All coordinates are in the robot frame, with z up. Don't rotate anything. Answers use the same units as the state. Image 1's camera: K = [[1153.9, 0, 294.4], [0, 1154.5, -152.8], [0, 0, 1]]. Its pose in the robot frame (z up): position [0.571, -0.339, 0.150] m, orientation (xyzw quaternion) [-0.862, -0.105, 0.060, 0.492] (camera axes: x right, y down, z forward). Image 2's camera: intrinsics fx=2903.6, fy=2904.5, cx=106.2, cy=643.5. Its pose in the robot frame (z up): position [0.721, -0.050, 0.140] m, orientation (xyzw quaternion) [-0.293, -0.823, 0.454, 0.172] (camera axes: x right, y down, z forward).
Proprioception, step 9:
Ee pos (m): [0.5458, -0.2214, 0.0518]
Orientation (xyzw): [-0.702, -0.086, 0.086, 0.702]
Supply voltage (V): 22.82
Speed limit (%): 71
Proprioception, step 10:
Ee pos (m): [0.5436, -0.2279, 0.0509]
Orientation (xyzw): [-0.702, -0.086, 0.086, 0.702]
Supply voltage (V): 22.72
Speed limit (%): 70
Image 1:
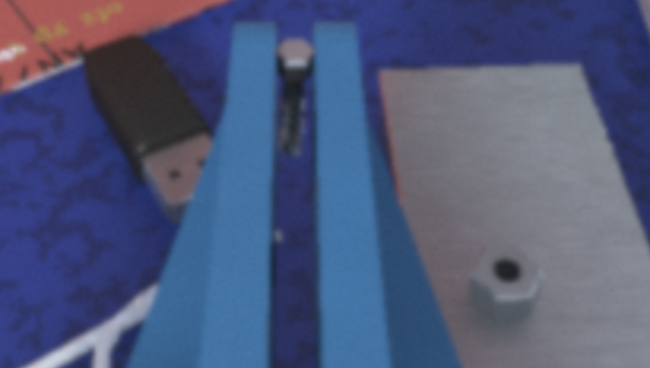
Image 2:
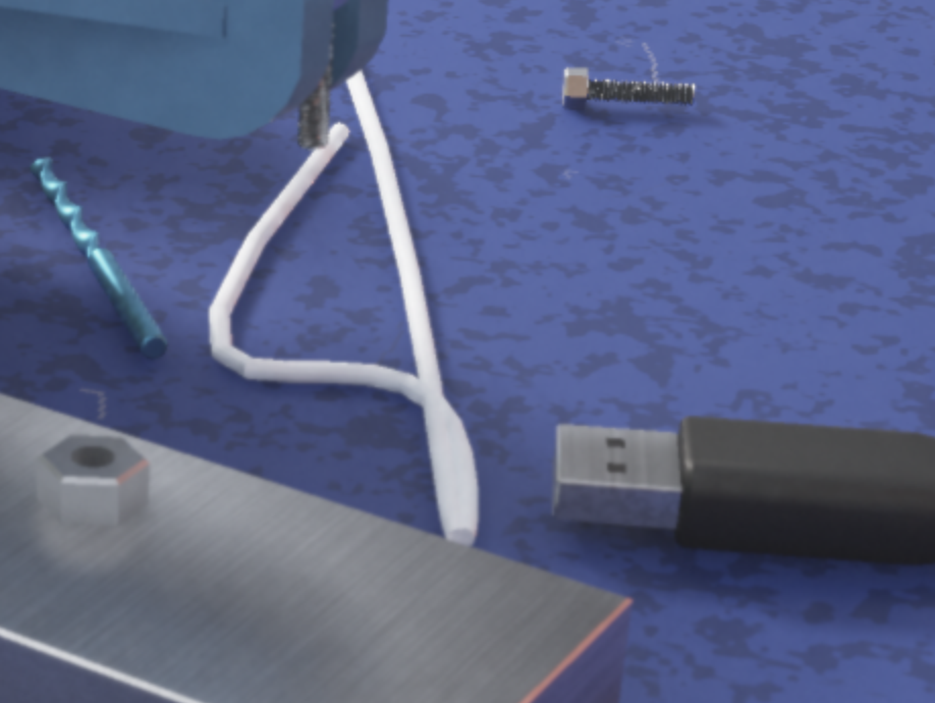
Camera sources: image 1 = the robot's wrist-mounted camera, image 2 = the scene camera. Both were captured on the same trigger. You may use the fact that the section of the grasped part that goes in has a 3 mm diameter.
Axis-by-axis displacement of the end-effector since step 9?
[-0.0022, -0.0065, -0.0009]
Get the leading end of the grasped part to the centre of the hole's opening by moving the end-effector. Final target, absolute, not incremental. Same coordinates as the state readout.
[0.5736, -0.2231, 0.0301]
